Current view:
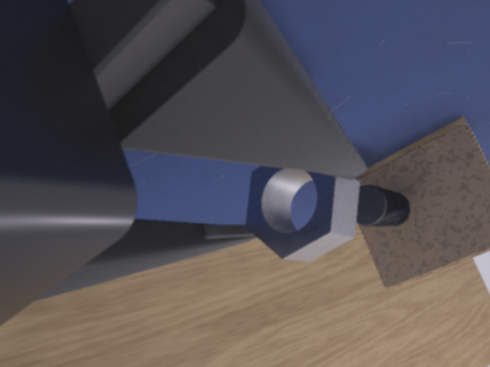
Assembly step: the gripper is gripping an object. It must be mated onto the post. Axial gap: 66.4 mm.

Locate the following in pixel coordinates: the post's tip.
[366, 205]
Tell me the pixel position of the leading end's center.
[315, 208]
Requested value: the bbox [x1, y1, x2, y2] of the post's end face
[348, 185, 384, 224]
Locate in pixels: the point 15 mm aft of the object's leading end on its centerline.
[296, 202]
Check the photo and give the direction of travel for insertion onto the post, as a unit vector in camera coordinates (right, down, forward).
[0.46, 0.02, 0.89]
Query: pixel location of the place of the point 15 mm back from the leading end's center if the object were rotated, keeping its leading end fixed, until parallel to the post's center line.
[297, 206]
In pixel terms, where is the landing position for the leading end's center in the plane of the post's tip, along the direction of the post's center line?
[369, 213]
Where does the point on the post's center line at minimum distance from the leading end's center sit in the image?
[311, 196]
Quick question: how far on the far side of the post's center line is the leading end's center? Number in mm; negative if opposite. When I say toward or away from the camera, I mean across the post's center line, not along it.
-2.7
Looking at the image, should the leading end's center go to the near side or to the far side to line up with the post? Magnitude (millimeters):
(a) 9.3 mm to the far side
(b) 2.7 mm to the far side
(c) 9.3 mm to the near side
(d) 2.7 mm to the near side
b
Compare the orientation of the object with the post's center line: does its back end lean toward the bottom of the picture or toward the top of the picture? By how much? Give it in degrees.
6° up
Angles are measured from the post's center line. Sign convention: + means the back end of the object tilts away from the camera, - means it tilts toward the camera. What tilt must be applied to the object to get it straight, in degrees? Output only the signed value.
-4
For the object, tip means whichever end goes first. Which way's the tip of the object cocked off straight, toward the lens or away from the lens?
Toward
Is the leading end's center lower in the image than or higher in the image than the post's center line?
lower
